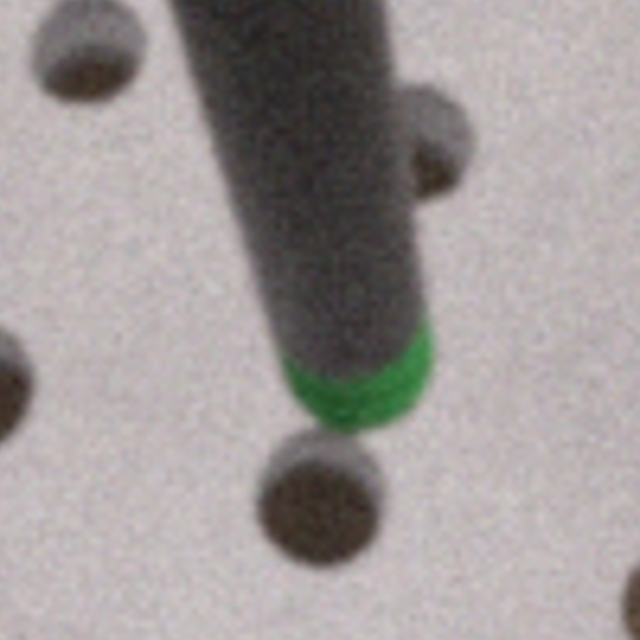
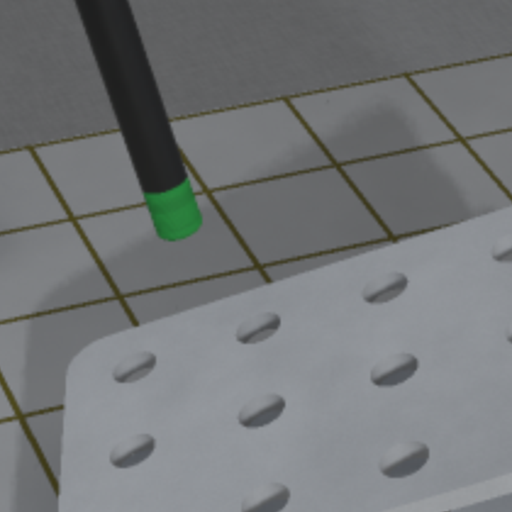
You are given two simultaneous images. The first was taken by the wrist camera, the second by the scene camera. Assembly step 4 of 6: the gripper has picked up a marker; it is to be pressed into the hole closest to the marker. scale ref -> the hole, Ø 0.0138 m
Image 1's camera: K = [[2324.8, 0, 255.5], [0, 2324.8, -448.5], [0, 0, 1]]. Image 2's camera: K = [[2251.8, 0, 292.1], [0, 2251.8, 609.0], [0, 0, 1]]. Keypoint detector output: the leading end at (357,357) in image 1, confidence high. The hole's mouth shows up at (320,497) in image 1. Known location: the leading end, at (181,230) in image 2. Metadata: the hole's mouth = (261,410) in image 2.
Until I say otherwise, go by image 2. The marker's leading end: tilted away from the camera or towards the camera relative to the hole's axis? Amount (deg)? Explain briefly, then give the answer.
If it were straight, the marker would be seen about 59° from end-on
It's seen about 65° from end-on
Its rear end leans 65 - 59 = 6° away from the camera, so its leading end points towards the camera
=> Towards, 6°
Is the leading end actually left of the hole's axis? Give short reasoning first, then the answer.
Leading end at (181,230), hole at (261,410)
Gap along the axis ≈ 63.4 mm
Pushed straight in, it lands at (267,412)
Its miss has a component of 4.3 px right
Scale that way ≈ 3.64 px/mm
Offset = 4.3 / 3.64 = 1.2 mm
=> No
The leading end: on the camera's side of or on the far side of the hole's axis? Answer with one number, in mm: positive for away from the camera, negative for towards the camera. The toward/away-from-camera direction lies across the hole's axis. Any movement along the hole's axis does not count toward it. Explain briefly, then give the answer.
Leading end at (181,230), hole at (261,410)
Gap along the axis ≈ 63.4 mm
Pushed straight in, it lands at (267,412)
Its miss has a component of 4.1 px towards the camera
Scale that way ≈ 2.14 px/mm
Offset = 4.1 / 2.14 = 1.9 mm
=> -1.9
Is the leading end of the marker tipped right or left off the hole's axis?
Left
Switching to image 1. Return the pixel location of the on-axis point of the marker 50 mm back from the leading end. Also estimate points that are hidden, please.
(302,106)
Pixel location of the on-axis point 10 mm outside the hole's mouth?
(322,481)
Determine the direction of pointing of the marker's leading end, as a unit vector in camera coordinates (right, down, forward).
[0.10, 0.59, 0.80]
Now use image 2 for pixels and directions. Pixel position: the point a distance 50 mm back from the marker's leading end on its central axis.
(119,51)
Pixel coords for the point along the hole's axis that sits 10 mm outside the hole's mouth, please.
(248,383)
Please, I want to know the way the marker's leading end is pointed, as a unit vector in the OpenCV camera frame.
[0.27, 0.77, 0.57]
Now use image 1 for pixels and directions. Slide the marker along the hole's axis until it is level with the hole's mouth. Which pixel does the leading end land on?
(339,485)
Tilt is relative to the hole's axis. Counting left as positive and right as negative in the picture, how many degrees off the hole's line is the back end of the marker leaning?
6°
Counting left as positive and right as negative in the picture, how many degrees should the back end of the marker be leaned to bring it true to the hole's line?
-6°
